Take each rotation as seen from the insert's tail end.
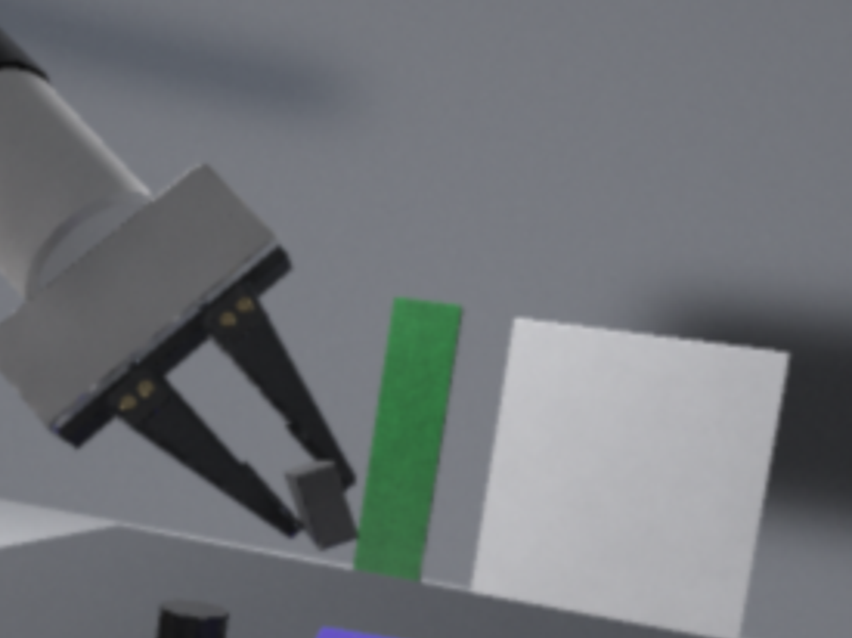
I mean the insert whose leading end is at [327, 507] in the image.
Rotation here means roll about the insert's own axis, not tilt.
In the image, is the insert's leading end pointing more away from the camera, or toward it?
toward

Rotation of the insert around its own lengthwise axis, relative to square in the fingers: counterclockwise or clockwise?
counterclockwise
